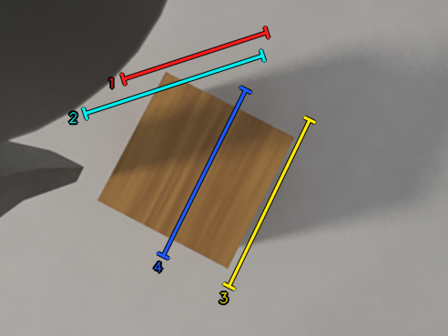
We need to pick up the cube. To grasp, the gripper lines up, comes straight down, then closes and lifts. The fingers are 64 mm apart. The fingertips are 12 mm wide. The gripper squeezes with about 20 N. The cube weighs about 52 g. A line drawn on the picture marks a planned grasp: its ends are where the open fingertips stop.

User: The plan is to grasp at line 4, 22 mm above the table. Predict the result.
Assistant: It's held firmly, and lifts cleanly.
